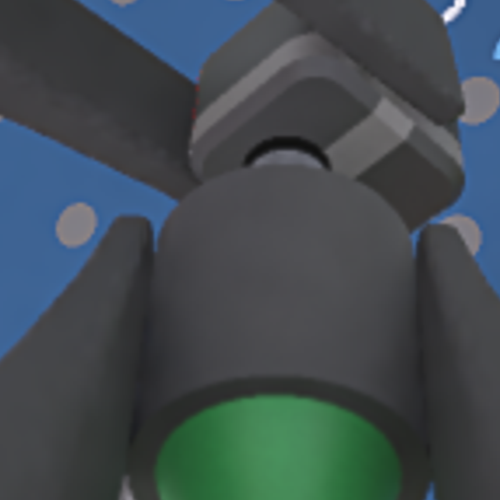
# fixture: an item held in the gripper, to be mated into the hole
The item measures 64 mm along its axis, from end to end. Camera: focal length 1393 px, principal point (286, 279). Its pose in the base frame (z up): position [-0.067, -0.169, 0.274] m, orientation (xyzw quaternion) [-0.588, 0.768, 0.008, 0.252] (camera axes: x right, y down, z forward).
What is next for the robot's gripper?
It's lined up and straight, so guide it straight in.
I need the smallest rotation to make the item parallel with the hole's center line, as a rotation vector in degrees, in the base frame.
[0, 0, 0]
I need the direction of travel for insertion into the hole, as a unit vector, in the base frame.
[0.89, 0.00, -0.45]
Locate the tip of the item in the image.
(286, 183)
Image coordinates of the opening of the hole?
(287, 171)
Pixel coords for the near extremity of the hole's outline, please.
(288, 135)
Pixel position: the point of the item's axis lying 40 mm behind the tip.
(278, 477)
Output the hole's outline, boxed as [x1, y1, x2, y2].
[242, 135, 331, 206]
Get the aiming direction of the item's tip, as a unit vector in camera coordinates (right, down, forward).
[0.02, -0.68, 0.73]
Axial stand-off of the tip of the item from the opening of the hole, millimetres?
2.0 mm
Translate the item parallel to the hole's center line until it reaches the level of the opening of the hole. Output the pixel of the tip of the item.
(287, 171)
